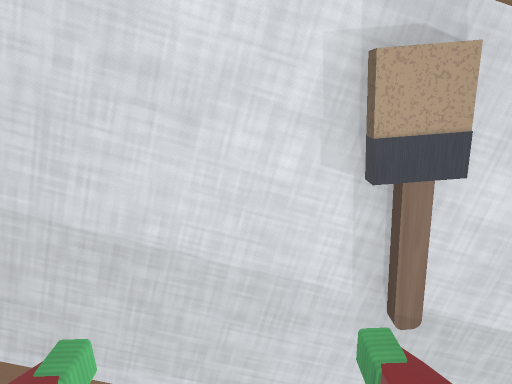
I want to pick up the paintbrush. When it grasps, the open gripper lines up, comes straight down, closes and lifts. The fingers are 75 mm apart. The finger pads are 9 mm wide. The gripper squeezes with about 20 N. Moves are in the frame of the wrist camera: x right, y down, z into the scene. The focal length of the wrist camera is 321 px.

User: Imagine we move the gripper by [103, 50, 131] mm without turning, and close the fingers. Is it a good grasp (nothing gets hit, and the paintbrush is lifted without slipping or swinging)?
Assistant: No
